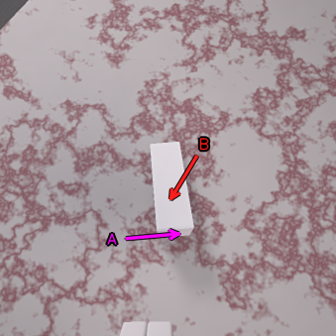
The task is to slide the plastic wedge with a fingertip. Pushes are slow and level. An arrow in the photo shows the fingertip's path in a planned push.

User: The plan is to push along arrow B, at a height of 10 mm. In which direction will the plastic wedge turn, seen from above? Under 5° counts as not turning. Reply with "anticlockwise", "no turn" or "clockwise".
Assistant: anticlockwise
